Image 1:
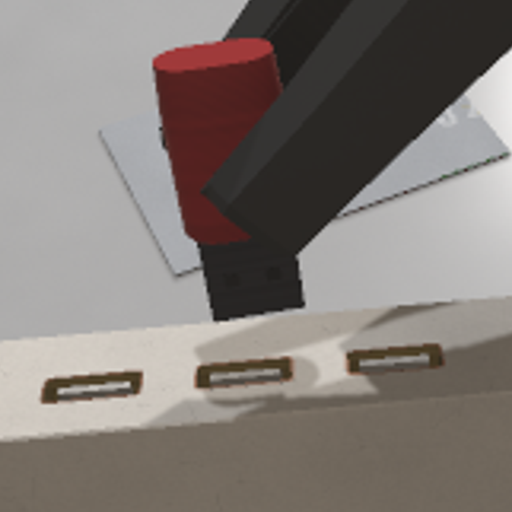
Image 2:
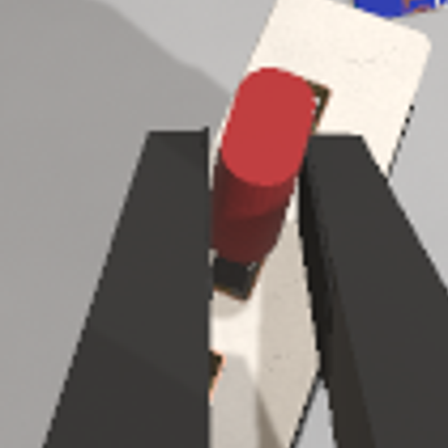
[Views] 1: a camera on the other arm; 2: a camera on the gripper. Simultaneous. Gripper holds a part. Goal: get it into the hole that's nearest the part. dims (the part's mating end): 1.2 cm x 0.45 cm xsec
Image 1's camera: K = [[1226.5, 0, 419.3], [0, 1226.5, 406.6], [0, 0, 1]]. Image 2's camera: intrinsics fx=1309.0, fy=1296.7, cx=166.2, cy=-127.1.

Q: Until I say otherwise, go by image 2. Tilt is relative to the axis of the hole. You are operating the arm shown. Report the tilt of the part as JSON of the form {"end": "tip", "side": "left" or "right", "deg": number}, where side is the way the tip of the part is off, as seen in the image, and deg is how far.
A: {"end": "tip", "side": "left", "deg": 2.4}
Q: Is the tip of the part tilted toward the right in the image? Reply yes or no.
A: no
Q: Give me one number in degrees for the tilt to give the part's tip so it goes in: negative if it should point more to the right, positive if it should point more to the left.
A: -2.4°
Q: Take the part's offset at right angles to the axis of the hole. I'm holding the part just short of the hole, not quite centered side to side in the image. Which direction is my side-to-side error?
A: Leftward.
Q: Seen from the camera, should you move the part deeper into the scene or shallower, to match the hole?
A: Deeper
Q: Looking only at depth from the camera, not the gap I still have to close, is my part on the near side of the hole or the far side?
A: It's on the near side.
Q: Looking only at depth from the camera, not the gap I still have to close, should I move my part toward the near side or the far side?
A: Toward the far side.
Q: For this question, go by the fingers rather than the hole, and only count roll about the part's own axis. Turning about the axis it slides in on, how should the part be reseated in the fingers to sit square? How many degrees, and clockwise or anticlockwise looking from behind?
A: 16.5 degrees anticlockwise
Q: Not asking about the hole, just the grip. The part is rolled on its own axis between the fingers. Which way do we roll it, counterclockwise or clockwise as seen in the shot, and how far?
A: Counterclockwise, 16.5°
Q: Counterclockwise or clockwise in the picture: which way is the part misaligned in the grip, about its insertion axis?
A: clockwise
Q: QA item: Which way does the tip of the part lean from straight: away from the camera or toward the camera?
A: The tip leans 1.6° toward the camera.
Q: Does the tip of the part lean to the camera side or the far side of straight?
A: It leans to the camera side, by 1.6°.
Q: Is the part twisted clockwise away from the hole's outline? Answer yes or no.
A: No
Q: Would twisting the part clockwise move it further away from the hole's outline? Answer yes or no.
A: No
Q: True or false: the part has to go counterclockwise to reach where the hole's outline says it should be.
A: False.
